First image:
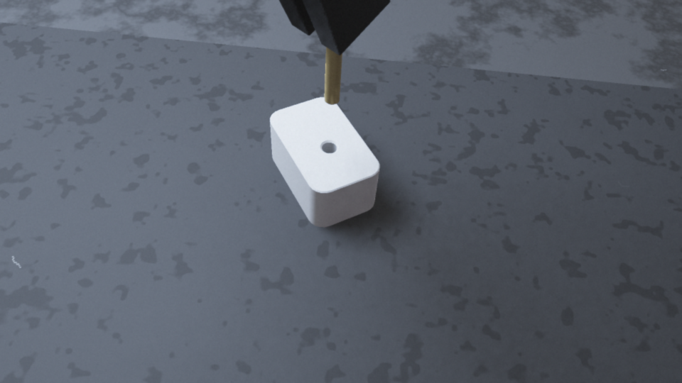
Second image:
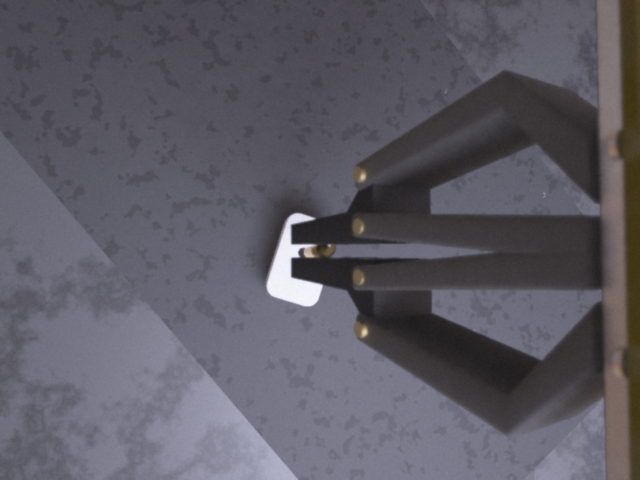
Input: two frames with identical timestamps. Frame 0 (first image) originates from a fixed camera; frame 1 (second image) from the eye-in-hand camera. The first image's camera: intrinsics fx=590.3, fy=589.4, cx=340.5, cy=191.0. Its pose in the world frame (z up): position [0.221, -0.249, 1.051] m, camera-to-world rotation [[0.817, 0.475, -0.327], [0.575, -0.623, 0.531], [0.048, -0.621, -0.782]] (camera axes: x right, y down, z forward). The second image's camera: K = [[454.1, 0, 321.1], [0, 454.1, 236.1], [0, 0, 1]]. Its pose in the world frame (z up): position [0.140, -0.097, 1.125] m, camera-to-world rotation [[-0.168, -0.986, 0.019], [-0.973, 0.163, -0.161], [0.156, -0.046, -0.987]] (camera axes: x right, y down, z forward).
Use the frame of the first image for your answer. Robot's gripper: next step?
It's lined up and straight, so slide it straight in.
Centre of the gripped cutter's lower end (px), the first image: [331, 100]
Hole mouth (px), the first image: [329, 146]
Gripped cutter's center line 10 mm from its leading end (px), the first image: [332, 78]
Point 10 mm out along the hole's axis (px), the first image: [330, 127]
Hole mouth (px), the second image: [303, 252]
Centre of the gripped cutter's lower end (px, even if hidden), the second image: [309, 252]
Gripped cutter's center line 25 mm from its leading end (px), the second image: [316, 251]
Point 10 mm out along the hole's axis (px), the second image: [305, 252]
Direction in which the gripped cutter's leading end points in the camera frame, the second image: [-0.16, 0.05, 0.99]
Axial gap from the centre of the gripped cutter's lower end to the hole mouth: 23.1 mm
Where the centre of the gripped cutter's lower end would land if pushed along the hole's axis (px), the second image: [303, 252]
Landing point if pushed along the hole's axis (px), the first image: [329, 146]
